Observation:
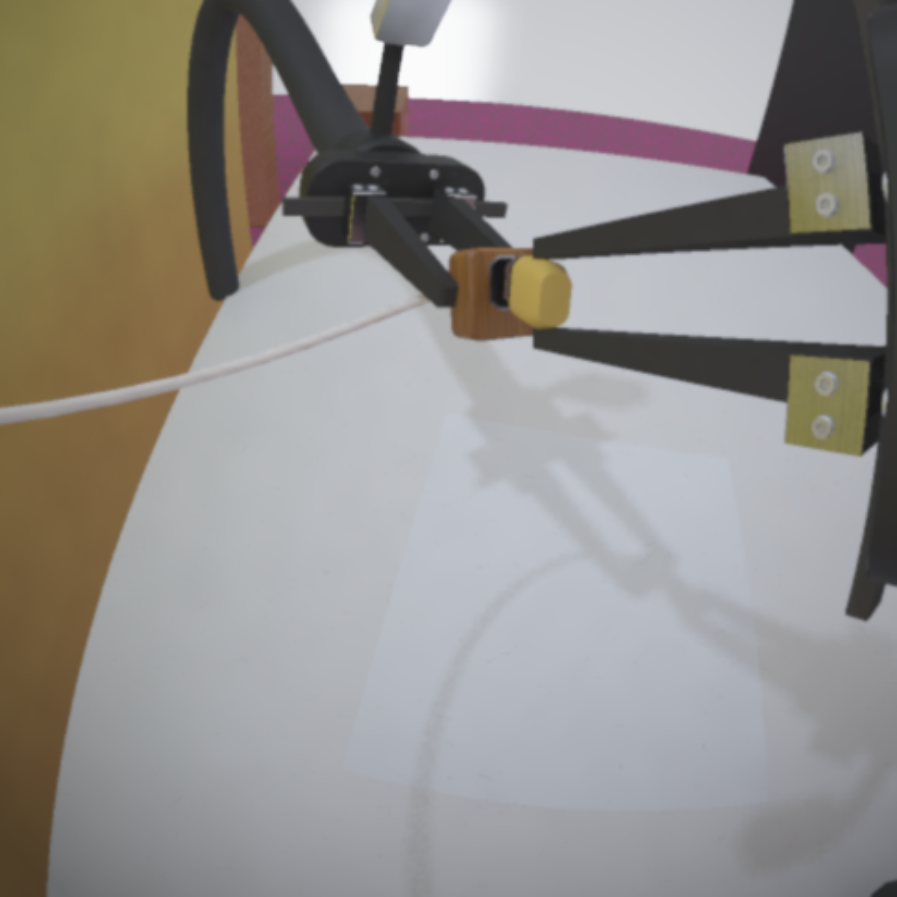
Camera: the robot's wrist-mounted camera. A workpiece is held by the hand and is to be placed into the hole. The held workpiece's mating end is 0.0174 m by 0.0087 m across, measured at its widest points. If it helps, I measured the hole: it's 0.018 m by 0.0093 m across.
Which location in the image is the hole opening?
(502, 282)
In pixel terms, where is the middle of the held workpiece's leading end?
(516, 281)
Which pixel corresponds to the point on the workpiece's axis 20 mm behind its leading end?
(537, 291)
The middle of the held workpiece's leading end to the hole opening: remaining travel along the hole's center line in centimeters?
0.56 cm
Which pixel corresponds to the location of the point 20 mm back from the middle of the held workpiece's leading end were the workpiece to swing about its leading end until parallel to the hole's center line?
(549, 280)
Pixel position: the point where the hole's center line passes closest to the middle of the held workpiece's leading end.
(510, 282)
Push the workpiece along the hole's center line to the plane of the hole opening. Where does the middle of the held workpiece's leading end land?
(508, 281)
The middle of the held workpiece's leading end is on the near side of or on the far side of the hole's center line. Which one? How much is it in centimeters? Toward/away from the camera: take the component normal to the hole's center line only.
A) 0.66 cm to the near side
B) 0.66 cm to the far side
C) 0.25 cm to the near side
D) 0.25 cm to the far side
D
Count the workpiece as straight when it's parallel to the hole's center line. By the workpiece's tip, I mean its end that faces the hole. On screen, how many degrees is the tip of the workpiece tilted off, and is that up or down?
9.7°, up
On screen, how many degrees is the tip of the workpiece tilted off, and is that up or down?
9.7°, up
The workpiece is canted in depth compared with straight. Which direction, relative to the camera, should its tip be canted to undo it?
Toward the camera
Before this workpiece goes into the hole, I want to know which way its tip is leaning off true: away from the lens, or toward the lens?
Away from the lens
